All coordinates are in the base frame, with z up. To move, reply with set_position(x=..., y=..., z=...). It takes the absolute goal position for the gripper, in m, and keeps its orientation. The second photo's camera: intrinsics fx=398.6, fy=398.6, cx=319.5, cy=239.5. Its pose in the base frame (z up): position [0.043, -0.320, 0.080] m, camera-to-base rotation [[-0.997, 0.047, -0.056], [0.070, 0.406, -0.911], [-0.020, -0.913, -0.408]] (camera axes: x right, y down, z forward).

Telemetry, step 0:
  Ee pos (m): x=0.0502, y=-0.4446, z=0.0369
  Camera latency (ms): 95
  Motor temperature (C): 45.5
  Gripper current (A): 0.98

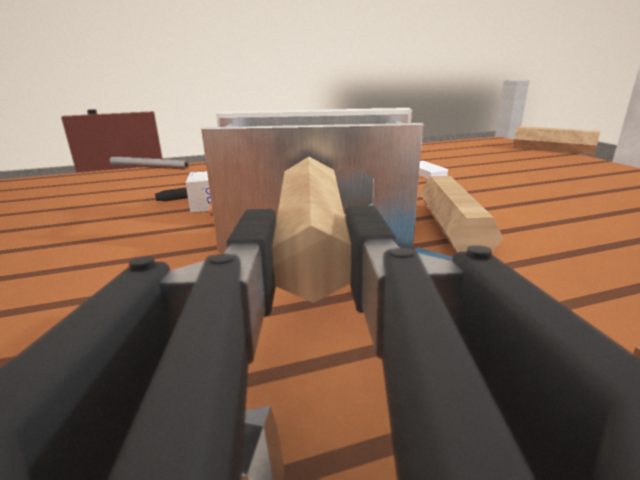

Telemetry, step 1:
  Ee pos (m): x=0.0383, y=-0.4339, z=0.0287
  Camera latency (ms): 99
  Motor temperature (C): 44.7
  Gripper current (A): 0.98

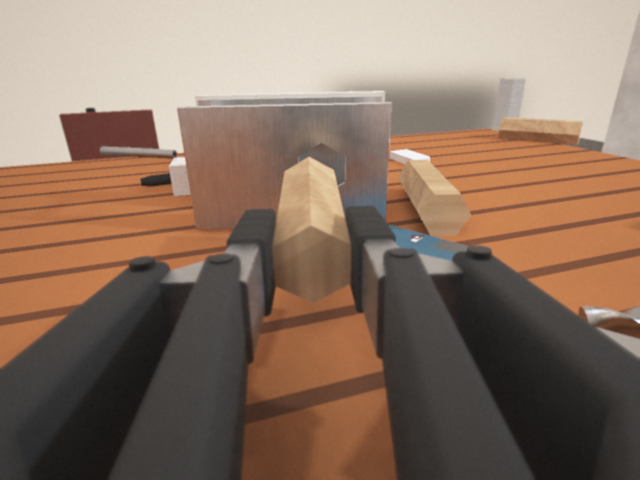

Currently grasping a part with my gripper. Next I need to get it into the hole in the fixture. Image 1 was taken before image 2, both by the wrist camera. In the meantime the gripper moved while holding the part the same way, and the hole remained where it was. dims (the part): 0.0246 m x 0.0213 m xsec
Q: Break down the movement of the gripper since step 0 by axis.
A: x=-0.0119, y=0.0107, z=-0.0082

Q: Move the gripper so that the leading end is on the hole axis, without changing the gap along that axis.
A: set_position(x=0.0330, y=-0.4335, z=0.0303)

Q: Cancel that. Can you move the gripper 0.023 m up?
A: set_position(x=0.0383, y=-0.4339, z=0.0517)
